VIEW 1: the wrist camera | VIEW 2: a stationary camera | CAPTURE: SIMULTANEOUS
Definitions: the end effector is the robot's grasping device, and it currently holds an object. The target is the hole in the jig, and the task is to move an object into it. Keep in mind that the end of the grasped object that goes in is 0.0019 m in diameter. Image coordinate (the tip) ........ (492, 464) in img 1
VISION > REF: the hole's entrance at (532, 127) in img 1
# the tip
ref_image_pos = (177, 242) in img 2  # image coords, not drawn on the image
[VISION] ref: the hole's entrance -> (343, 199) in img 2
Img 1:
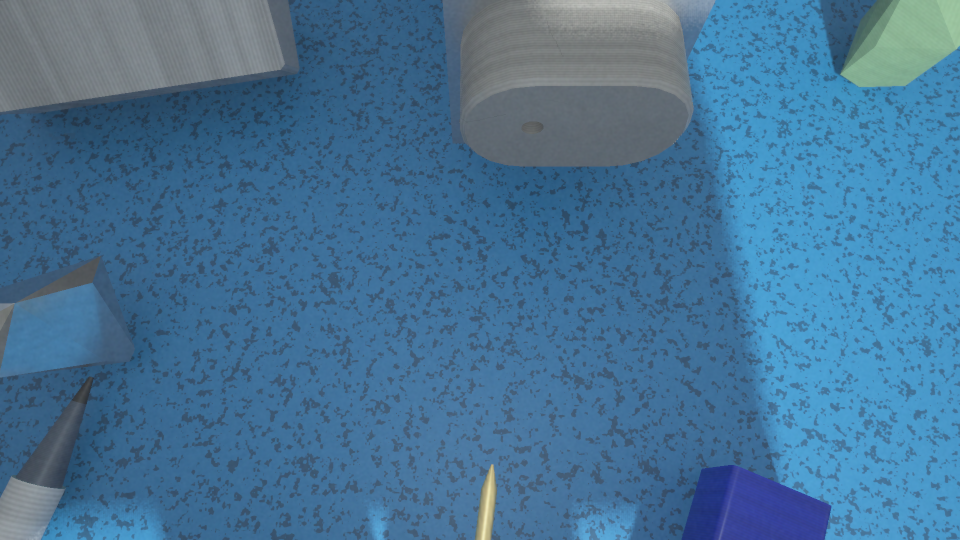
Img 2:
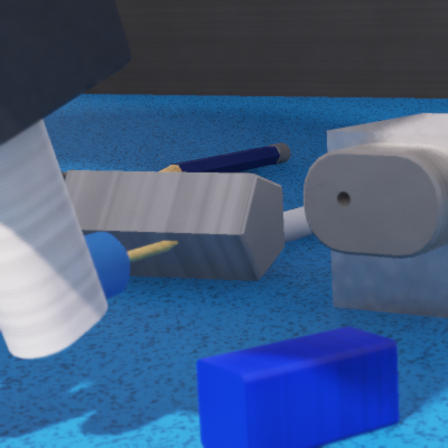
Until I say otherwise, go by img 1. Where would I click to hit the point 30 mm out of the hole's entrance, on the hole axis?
(539, 336)

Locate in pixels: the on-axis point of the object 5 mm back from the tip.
(486, 509)

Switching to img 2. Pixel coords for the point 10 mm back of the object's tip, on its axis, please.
(133, 255)

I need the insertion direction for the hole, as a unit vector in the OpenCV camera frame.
[0.43, -0.14, 0.89]

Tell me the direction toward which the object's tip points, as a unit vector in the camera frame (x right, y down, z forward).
[0.55, -0.19, 0.82]

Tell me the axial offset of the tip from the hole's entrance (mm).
45.0

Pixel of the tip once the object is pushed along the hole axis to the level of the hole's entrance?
(318, 203)

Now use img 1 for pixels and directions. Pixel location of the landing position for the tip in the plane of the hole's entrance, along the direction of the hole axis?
(489, 132)

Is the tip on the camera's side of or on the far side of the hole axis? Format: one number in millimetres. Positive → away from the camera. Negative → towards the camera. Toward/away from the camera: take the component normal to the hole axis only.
+0.8

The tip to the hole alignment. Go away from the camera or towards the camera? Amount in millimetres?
0.8 mm towards

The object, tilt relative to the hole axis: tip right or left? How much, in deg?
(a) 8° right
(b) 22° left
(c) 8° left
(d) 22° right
a

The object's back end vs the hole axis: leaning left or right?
Left

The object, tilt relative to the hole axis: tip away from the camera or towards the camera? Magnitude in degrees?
3° towards
